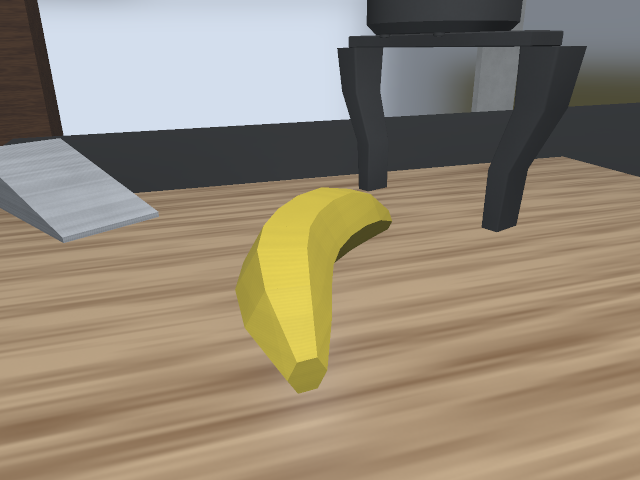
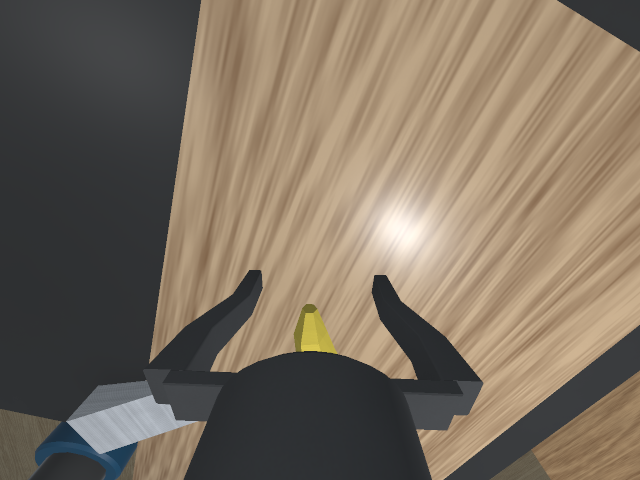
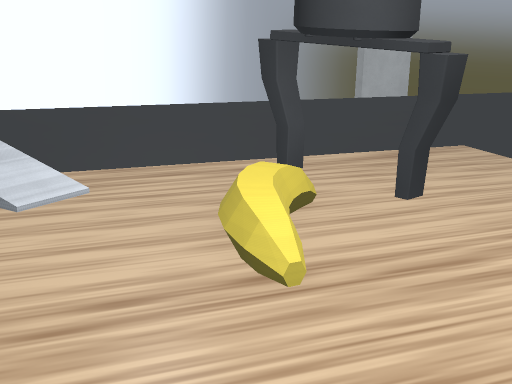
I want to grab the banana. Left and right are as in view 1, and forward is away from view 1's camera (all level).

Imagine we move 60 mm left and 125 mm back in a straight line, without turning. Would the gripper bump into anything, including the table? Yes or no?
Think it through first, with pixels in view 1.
Path of the gripper's tip: (428, 204) to (314, 326)
Height above the table: 9 mm to 9 mm
After 49 mm, a finger hits the banana at (339, 208).
Answer: Yes
